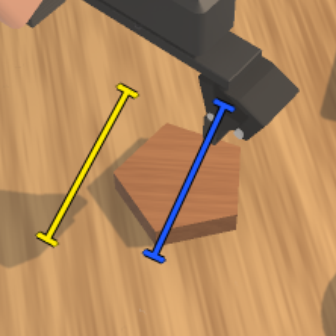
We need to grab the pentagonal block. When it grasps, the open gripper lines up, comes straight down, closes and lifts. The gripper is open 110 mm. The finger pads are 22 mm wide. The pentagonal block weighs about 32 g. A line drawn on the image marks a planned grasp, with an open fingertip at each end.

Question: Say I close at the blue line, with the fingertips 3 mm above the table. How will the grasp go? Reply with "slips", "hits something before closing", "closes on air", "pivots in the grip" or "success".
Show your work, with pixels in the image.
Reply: Open fingertips: [154, 256] and [223, 105]
Way in: clear.
The fingers overlap it by 13 mm from their tips.
Width at the pads: 68 mm
Once gripped, the pads press on it head-on.
Weight: about 32 g
Center of mass: [182, 184], 3 mm horizontally from the middle of where it's gripped
The pads can hold that.
Answer: success
